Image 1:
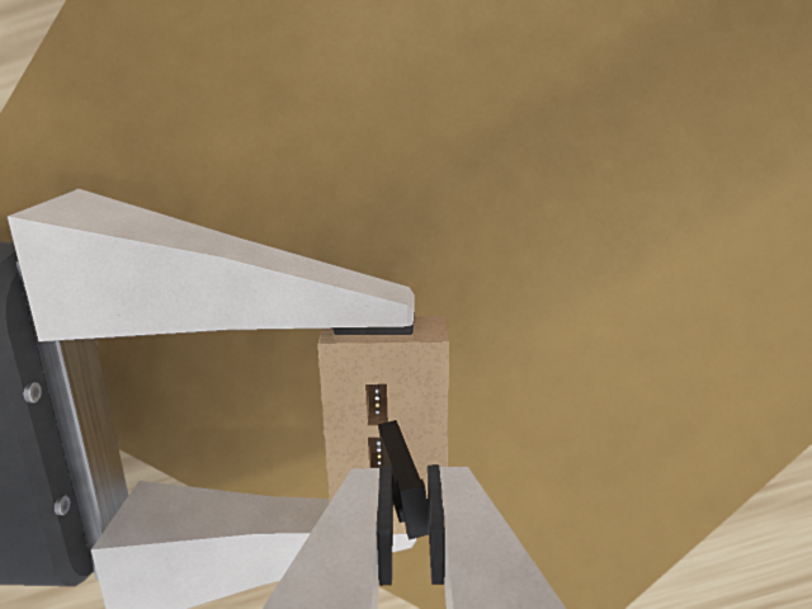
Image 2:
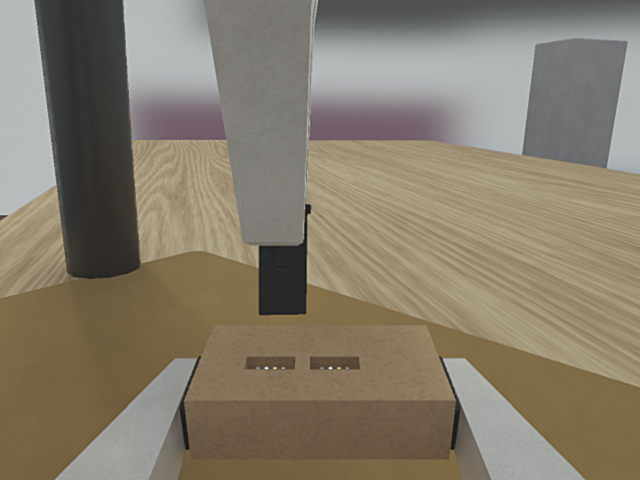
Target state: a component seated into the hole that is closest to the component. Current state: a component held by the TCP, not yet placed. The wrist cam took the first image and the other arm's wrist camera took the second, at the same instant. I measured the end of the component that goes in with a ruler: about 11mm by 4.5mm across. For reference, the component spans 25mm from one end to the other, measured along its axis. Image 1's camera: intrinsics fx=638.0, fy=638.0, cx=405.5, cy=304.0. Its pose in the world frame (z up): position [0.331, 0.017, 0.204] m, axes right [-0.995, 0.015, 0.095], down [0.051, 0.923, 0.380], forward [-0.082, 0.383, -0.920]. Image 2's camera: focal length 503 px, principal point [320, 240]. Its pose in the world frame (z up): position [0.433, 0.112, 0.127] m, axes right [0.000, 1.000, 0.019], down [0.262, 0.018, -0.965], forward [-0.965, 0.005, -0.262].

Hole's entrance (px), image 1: [376, 405]
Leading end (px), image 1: [390, 440]
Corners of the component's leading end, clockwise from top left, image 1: [377, 423], [396, 418], [402, 457], [384, 462]
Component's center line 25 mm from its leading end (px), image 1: [416, 511]
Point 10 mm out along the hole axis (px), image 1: [375, 427]
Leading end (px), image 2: [282, 312]
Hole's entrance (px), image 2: [270, 362]
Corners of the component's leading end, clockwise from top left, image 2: [258, 310], [304, 309], [306, 314], [258, 315]
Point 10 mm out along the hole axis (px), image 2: [268, 325]
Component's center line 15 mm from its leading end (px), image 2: [282, 249]
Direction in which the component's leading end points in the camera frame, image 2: [-0.02, 0.99, 0.13]
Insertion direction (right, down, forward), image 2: [0.00, 0.94, 0.35]
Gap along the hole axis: 12 mm
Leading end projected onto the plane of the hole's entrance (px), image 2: [283, 354]
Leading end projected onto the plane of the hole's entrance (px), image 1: [390, 414]
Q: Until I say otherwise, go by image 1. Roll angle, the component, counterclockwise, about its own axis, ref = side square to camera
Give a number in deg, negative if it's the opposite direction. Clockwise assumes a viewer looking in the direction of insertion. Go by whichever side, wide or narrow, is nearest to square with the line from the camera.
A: -9
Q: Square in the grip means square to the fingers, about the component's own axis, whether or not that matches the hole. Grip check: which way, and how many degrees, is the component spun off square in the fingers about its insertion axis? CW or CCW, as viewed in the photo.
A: CCW 7°
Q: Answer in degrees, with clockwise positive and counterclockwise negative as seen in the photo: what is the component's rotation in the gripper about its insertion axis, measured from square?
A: -7°
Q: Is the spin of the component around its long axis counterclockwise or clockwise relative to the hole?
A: Counterclockwise
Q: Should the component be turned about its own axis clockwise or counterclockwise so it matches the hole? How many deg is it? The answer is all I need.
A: Clockwise, 7°
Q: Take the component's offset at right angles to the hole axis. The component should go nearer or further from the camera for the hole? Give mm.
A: Nearer, 3 mm.
